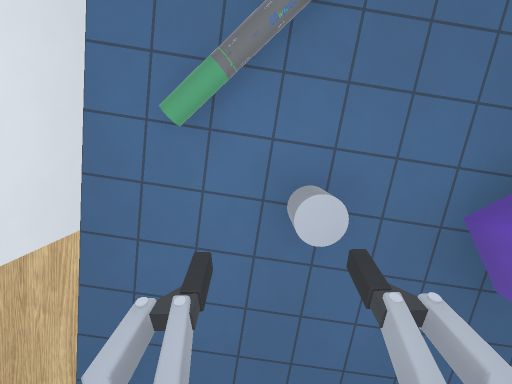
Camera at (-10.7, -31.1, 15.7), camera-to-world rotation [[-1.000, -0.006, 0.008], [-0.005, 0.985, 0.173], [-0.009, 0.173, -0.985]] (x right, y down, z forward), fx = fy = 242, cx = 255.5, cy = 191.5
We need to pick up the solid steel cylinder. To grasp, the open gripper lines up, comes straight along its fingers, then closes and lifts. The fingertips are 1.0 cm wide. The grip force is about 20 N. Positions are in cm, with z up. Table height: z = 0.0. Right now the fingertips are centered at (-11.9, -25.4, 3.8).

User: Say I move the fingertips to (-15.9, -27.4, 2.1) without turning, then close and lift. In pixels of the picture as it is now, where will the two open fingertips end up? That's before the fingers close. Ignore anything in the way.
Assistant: (285, 216) and (408, 214)

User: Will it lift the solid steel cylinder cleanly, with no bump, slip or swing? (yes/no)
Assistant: yes
